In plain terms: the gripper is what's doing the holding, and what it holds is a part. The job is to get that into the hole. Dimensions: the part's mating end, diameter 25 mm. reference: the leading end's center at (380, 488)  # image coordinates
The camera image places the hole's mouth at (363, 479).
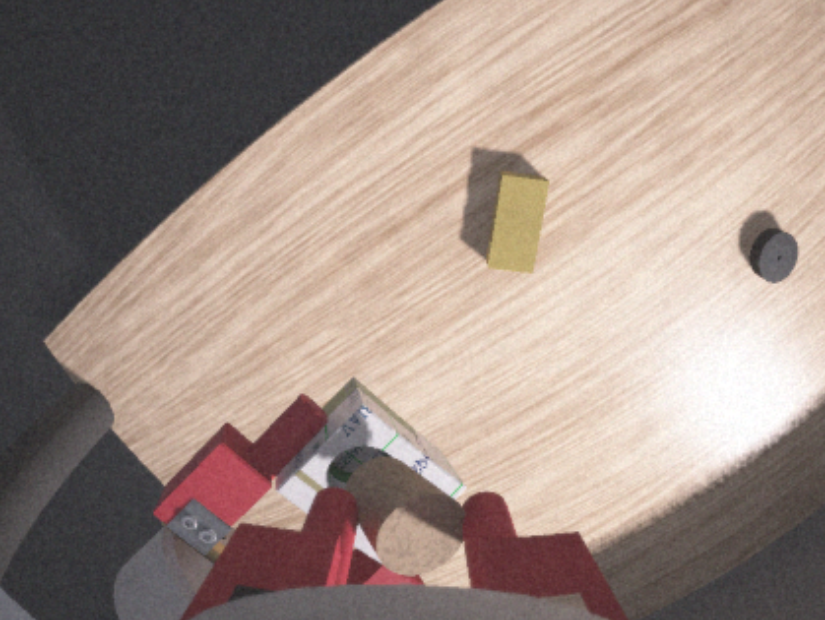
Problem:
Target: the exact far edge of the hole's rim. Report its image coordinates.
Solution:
(372, 509)
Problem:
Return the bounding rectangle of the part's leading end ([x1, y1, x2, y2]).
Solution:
[345, 456, 413, 519]
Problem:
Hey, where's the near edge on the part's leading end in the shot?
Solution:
(371, 459)
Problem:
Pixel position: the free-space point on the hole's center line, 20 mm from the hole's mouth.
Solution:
(371, 508)
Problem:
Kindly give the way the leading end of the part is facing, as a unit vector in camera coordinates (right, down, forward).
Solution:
[-0.44, 0.08, 0.89]
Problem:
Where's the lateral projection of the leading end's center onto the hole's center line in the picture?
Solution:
(368, 496)
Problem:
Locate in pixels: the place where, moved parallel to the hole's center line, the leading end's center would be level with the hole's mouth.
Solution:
(374, 472)
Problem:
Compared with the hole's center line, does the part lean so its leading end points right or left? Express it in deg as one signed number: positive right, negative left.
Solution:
-12
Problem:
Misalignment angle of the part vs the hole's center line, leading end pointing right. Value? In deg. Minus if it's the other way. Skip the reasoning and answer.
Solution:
-12
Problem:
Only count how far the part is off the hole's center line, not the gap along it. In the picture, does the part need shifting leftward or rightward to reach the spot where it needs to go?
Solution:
It needs shifting leftward.
